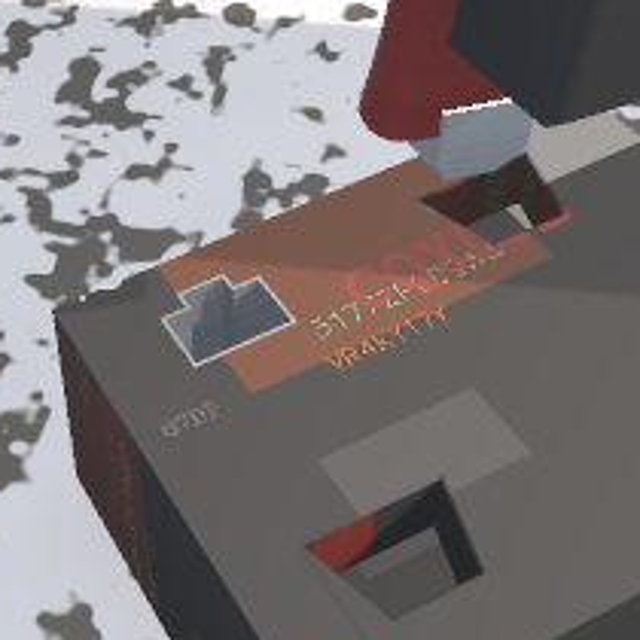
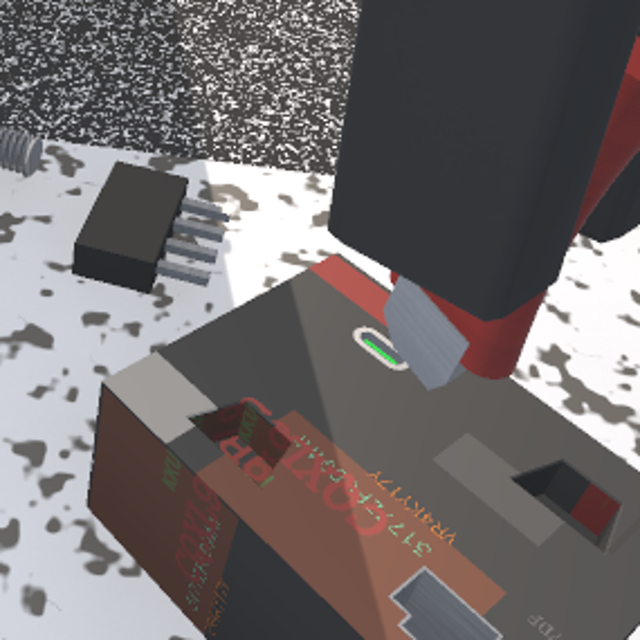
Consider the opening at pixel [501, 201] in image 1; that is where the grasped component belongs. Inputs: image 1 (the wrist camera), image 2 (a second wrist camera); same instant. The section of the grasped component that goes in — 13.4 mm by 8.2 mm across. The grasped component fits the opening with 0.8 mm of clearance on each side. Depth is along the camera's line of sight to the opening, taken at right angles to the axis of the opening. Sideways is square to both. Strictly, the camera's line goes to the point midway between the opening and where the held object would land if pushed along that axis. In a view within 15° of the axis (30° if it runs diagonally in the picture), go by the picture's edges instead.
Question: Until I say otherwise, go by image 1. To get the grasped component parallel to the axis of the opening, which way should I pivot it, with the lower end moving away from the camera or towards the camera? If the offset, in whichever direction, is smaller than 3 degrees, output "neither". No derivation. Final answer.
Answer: Towards

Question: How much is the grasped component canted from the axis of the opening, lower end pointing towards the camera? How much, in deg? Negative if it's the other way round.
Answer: -5

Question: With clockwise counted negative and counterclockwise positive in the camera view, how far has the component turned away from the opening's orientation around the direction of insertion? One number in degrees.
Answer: -16°

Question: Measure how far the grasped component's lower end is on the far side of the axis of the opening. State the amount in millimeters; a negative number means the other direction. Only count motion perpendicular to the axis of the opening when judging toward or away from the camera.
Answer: -19
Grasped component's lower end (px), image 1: (460, 158)
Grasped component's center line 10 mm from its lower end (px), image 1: (471, 85)
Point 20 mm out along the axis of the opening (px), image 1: (521, 69)
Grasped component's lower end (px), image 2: (424, 365)
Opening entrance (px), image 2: (246, 435)
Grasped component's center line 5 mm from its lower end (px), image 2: (439, 338)
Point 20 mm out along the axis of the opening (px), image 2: (273, 340)
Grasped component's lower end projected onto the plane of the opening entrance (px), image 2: (376, 475)
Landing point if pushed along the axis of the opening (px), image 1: (440, 315)

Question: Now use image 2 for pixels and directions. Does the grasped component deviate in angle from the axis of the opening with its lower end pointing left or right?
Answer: Left

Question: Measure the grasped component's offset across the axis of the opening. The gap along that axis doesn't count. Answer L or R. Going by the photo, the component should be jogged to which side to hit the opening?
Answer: L

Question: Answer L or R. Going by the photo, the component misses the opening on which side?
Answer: R
